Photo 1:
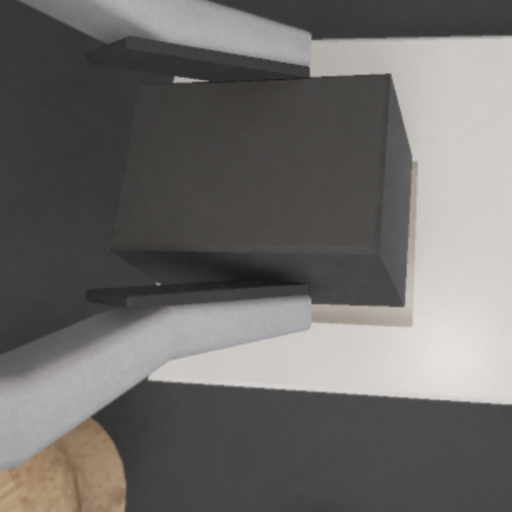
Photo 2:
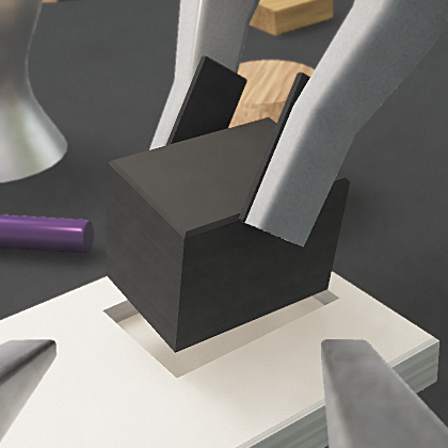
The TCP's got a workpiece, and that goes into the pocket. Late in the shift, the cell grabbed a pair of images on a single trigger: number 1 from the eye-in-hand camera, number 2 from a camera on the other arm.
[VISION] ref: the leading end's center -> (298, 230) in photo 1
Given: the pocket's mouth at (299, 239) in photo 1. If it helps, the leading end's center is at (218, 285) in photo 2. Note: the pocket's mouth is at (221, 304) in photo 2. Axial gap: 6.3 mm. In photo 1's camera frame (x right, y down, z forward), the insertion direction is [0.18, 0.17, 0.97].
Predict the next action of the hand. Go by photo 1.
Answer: Swing the workpiece's back end 3.3° right and 10.5° down in the image, pivoting on its leading end. Then push it straight in.
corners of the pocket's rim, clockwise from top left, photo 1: (196, 159), (418, 160), (412, 327), (183, 316)
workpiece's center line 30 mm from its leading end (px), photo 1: (250, 164)
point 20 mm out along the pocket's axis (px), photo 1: (277, 222)
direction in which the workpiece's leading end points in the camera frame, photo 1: [0.24, 0.35, 0.91]
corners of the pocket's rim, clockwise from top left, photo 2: (102, 310), (257, 243), (339, 298), (176, 378)
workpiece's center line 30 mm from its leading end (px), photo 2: (230, 175)
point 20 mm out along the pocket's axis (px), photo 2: (215, 230)
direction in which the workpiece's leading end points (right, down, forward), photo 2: [-0.13, 0.77, 0.63]
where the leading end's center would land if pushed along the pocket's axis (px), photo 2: (220, 307)
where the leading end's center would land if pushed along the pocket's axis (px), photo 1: (304, 235)

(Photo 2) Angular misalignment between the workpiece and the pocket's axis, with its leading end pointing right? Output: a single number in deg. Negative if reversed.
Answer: -8.7
